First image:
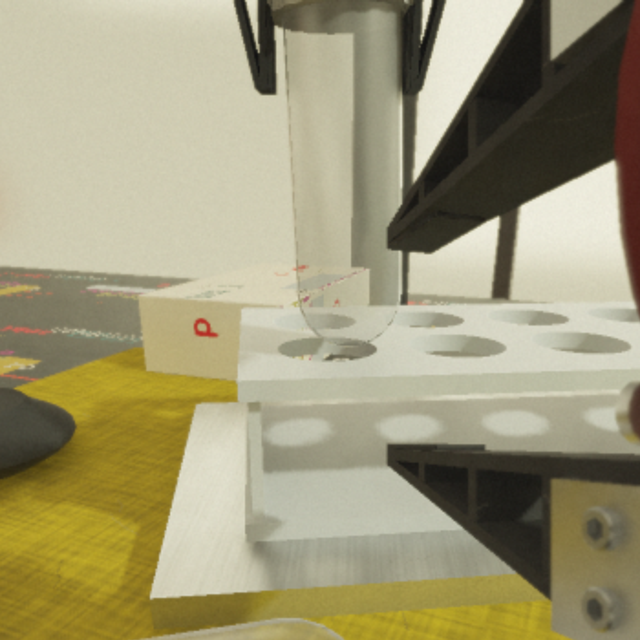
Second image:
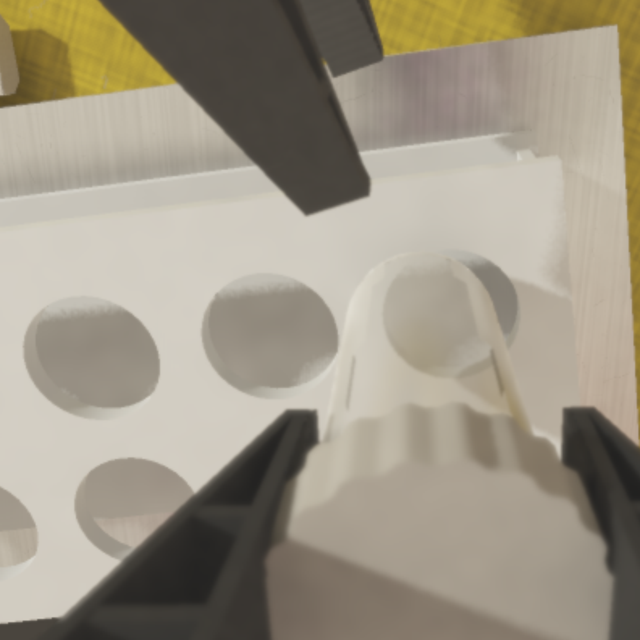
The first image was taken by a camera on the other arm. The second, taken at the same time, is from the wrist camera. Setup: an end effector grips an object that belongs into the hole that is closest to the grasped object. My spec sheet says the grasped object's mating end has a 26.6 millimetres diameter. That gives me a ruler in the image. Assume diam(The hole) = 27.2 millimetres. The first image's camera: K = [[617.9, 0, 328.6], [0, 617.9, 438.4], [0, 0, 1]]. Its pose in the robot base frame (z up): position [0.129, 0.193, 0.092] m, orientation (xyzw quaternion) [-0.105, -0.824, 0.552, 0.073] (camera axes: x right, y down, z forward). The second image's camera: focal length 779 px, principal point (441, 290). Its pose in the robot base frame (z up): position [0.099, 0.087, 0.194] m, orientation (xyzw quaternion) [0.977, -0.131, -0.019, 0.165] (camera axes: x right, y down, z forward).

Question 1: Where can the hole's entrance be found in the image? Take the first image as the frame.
(327, 348)

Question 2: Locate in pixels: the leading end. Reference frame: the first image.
(350, 344)

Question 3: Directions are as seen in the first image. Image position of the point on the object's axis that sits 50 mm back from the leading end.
(345, 135)

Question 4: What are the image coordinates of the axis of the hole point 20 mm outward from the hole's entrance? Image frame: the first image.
(327, 273)

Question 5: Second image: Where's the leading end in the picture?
(419, 301)

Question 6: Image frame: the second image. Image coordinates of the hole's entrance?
(451, 315)

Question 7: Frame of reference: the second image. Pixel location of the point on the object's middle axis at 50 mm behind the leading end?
(427, 430)

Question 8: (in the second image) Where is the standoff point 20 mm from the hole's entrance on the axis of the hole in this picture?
(453, 357)

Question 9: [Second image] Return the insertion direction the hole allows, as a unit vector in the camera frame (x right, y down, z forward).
[-0.01, -0.33, 0.94]

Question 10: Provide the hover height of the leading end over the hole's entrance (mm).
2.0 mm

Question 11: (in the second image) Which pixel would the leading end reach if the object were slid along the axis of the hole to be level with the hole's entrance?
(420, 297)

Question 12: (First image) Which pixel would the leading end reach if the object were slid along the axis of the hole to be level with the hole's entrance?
(350, 352)

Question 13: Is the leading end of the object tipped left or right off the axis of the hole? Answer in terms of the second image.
left

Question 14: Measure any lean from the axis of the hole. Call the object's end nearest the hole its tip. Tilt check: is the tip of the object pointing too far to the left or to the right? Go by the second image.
left

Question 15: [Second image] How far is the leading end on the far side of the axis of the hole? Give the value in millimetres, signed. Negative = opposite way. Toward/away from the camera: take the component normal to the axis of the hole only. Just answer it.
-3.8

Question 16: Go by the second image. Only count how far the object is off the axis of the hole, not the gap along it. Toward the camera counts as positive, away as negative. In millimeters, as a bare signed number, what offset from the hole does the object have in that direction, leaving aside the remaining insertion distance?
3.8

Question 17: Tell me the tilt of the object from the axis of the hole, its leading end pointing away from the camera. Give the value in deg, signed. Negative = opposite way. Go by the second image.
0

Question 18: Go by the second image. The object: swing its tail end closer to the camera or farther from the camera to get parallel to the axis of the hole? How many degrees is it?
0°
